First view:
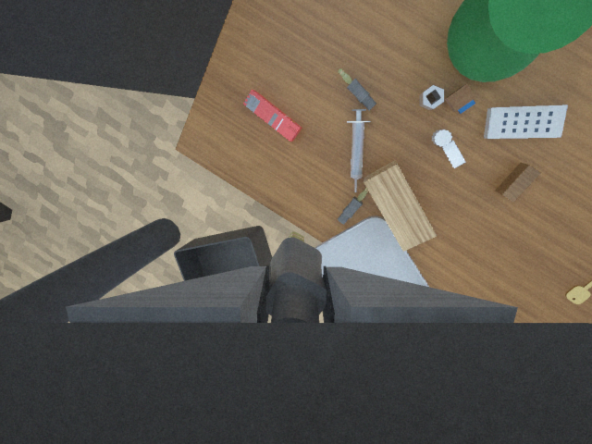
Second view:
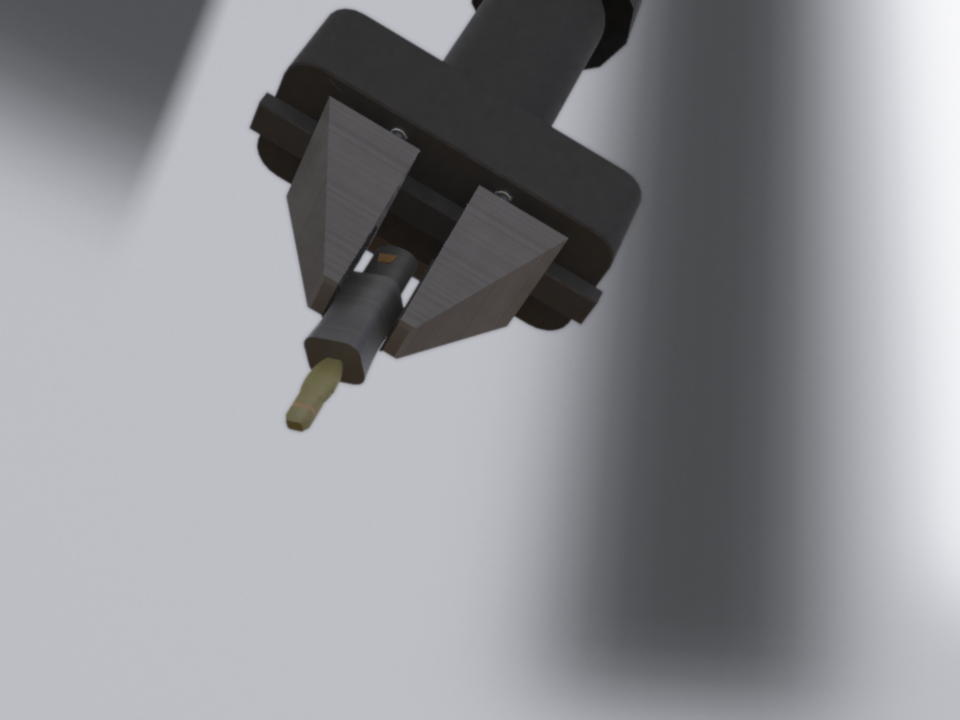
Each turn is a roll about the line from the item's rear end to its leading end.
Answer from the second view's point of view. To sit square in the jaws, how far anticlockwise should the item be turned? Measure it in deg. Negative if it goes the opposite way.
-30
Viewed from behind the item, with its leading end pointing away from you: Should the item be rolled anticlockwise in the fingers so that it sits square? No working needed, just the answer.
Yes
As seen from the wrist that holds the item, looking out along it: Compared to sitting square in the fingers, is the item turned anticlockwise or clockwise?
Clockwise
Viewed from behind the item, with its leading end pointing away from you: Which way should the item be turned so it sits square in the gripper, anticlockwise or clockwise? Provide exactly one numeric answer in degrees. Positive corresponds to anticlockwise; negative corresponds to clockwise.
30
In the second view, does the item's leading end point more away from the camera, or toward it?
Toward
